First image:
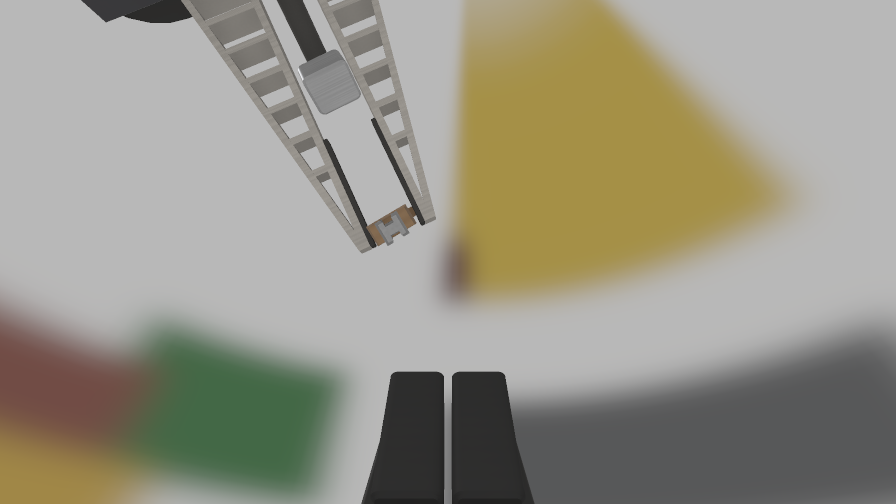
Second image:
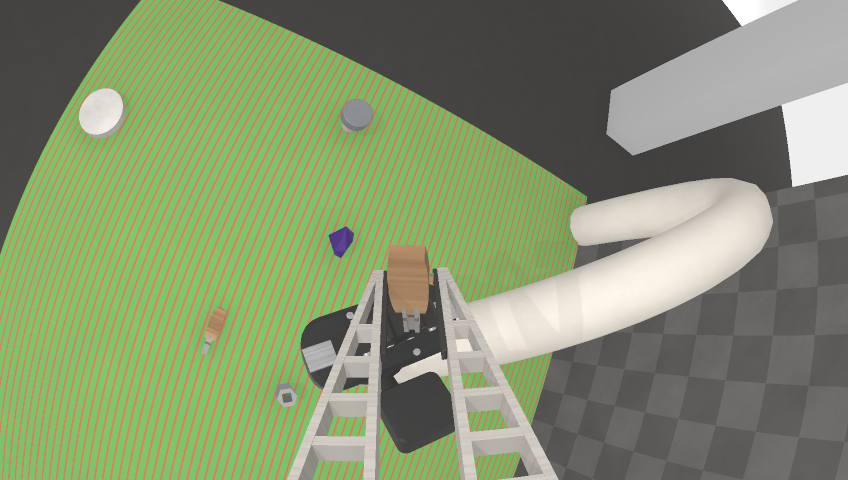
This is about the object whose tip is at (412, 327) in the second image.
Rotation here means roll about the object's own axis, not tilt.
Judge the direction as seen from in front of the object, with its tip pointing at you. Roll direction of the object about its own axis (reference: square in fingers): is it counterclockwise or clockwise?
Counterclockwise
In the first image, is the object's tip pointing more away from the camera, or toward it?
Toward
